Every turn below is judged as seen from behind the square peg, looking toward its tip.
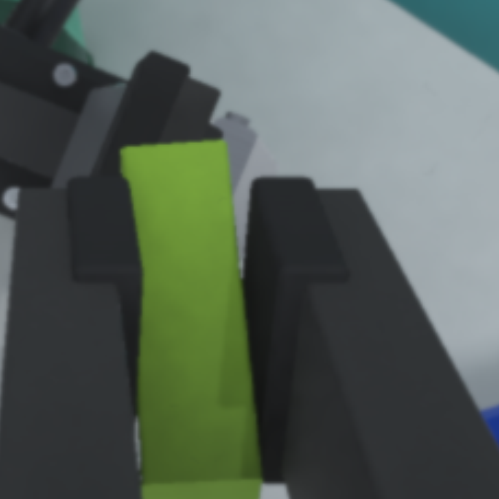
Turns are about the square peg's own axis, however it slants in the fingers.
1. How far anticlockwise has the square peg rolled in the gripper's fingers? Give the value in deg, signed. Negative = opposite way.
6
